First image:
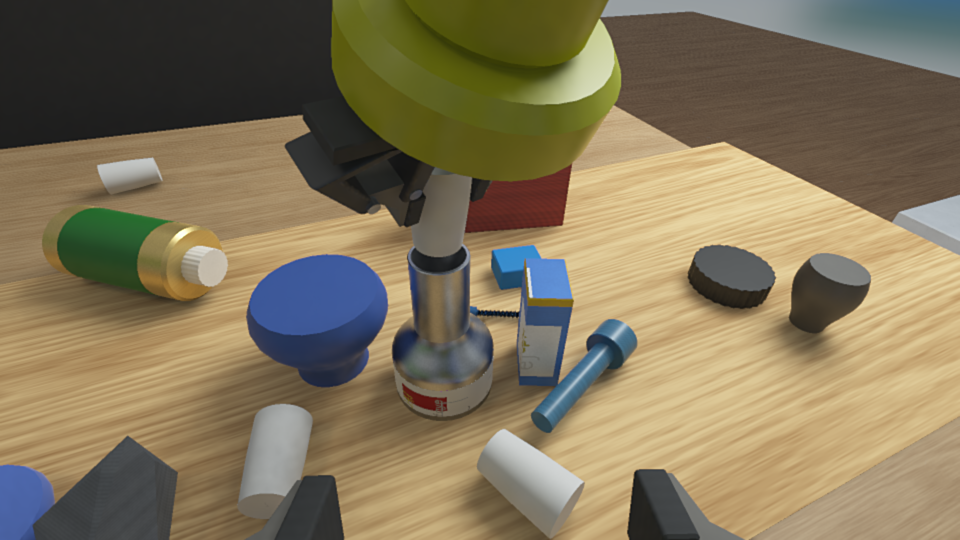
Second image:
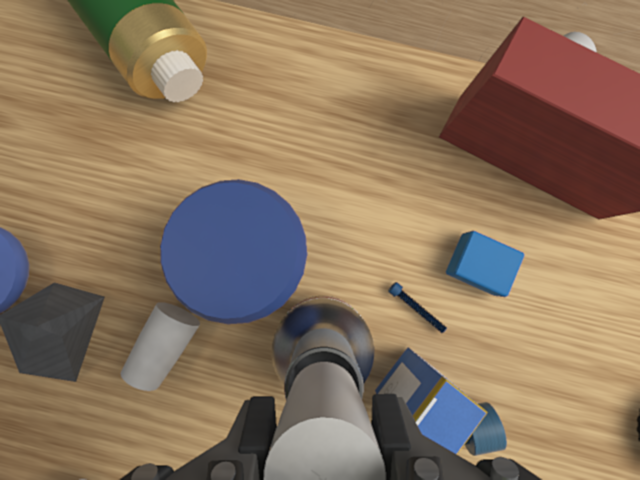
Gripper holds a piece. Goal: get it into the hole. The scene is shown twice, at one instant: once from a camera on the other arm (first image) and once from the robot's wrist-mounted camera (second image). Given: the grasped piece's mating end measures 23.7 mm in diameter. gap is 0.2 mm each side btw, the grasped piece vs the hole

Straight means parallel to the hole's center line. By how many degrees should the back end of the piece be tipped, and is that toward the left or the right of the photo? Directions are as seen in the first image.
3°, toward the left.

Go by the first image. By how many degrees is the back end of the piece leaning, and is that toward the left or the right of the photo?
3°, toward the right.

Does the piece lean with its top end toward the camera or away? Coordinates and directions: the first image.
toward

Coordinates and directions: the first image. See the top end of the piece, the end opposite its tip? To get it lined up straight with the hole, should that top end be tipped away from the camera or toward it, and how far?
Away from the camera, 5 degrees.

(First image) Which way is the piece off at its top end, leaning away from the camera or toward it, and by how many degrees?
Toward the camera, 5°
